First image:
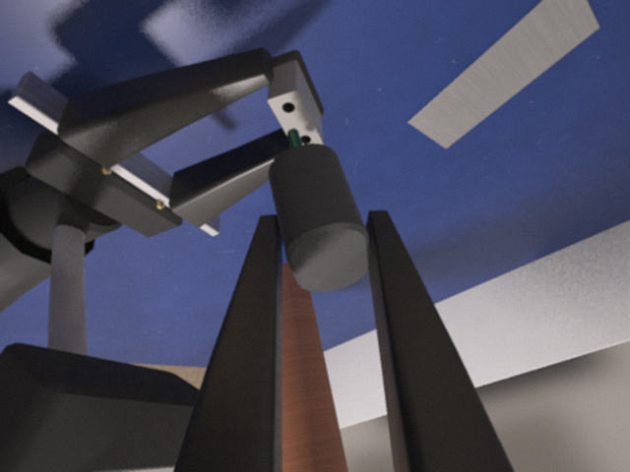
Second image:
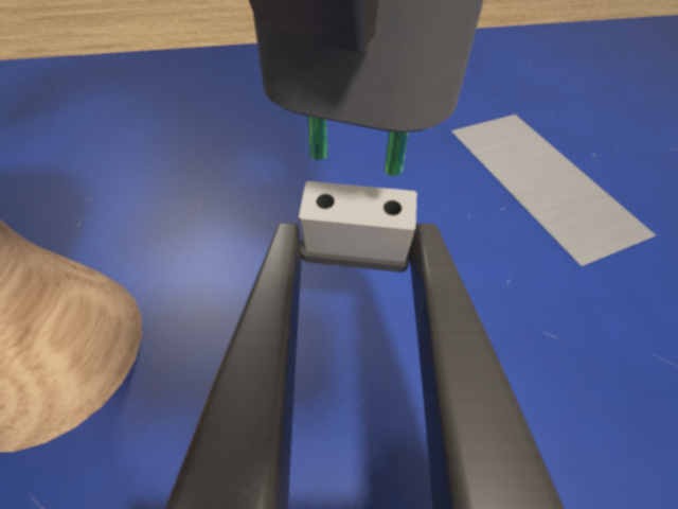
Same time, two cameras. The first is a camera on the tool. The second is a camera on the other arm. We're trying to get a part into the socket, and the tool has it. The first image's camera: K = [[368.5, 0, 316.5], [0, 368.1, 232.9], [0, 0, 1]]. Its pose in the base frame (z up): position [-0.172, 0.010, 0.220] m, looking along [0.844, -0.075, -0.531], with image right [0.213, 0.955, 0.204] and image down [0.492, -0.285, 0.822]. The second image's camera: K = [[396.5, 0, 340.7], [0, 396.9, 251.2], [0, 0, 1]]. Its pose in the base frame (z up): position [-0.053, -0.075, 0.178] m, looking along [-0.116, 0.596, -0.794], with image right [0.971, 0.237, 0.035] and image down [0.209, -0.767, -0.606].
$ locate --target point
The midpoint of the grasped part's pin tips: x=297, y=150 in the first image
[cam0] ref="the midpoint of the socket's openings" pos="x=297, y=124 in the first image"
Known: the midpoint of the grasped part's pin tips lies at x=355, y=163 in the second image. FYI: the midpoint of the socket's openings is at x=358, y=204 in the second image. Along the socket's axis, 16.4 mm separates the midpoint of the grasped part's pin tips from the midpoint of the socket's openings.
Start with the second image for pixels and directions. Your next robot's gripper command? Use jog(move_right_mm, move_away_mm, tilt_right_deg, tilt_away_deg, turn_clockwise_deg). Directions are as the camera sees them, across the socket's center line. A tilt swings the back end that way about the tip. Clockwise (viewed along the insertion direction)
jog(1.5, -0.5, 0, -12, -11)

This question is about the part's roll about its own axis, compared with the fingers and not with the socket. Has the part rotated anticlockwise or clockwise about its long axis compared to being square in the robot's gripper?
Anticlockwise
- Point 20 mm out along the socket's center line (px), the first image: x=298, y=159
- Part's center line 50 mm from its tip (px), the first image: x=329, y=254
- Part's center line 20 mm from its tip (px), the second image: x=359, y=85
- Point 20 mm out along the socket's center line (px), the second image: x=361, y=155
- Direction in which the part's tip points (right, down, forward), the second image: [-0.02, 0.64, 0.77]
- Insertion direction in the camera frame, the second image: [0.00, 0.47, 0.88]
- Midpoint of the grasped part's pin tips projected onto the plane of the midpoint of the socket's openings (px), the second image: x=353, y=202
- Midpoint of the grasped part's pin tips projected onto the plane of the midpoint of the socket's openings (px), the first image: x=296, y=121
